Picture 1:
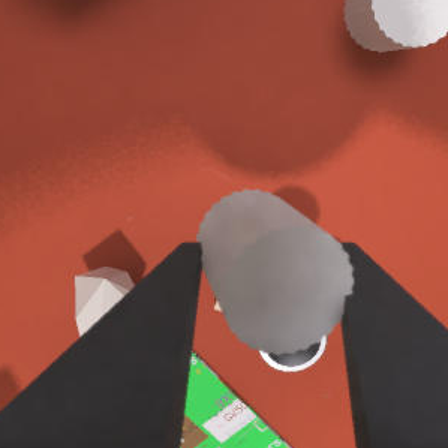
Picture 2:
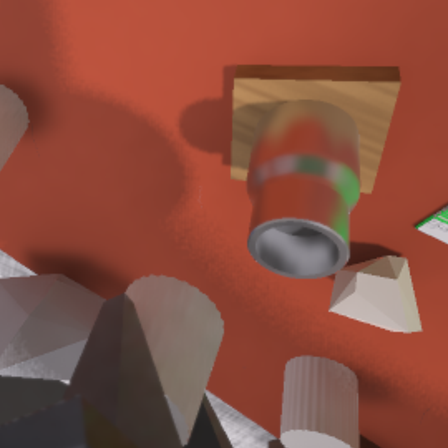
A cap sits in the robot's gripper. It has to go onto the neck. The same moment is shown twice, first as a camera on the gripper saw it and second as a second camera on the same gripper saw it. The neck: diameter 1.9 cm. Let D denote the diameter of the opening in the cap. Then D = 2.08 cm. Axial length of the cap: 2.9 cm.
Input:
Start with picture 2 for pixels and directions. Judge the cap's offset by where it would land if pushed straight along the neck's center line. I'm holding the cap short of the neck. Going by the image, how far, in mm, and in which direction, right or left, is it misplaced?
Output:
23.3 mm, left

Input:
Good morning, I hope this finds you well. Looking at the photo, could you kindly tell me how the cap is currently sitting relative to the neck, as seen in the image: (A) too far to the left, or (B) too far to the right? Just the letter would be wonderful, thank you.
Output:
A

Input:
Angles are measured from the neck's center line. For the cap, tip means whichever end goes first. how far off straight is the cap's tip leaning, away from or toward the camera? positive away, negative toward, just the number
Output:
+10.7°

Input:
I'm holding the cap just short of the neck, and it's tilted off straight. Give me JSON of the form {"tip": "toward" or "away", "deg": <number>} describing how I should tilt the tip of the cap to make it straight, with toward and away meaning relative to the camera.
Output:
{"tip": "toward", "deg": 10.7}

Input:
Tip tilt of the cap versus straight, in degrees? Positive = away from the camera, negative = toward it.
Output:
+10.7°

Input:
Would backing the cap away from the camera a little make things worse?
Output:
Yes

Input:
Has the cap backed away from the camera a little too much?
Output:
Yes

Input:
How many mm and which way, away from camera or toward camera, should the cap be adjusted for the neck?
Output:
24.7 mm toward the camera.

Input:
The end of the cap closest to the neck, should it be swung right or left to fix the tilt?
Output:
It should be swung left.

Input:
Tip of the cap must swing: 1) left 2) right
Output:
1

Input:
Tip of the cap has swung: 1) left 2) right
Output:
2
